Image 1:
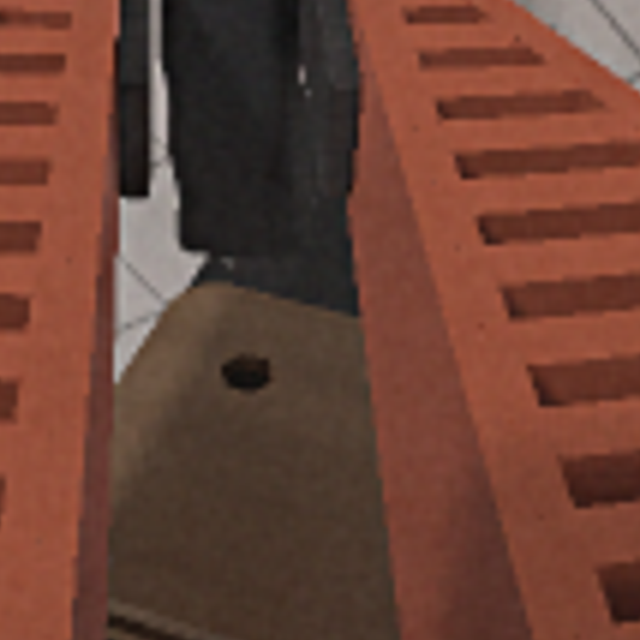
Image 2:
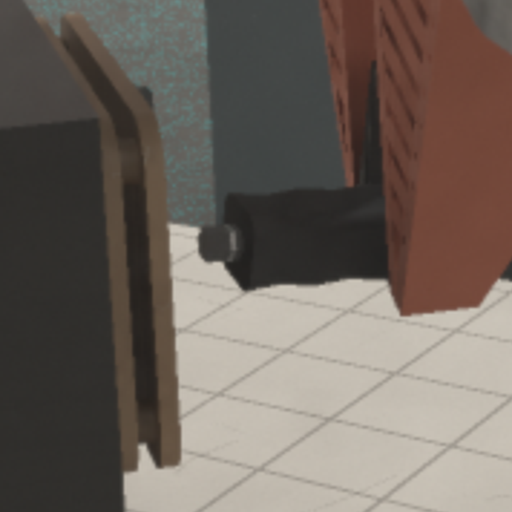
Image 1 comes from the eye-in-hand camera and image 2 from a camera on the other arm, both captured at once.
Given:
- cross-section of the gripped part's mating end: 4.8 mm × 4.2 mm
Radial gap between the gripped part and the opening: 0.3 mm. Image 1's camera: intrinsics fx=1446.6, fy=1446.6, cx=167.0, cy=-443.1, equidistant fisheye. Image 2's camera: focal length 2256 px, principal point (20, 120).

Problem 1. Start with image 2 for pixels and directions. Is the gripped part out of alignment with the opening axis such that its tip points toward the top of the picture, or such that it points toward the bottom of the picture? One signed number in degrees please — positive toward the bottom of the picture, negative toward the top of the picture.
-2
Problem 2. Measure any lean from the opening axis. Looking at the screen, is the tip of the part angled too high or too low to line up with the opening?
Too high
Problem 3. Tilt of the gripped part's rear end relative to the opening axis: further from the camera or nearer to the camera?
further
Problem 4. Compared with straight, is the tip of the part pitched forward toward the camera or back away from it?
The tip is pitched forward toward the camera.
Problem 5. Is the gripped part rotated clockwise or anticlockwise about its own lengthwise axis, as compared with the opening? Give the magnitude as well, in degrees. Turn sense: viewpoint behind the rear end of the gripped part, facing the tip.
Can't tell exactly from this view: probably between 2° clockwise and 30° anticlockwise. I'd look again from closer, or from another side.
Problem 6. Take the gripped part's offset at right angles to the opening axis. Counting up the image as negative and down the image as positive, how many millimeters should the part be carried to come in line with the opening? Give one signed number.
-1.2 mm
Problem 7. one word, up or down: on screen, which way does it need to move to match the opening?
up
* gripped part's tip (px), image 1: (249, 265)
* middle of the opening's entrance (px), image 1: (247, 373)
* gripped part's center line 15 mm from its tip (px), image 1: (239, 129)
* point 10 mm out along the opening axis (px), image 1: (251, 302)
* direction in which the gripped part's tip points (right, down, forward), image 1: [0.09, 0.99, 0.12]
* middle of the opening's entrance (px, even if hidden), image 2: (103, 247)
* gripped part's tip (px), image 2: (202, 244)
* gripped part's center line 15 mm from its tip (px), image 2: (309, 236)
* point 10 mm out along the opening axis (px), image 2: (178, 238)
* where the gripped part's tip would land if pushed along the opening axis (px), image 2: (103, 256)
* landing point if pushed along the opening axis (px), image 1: (245, 360)
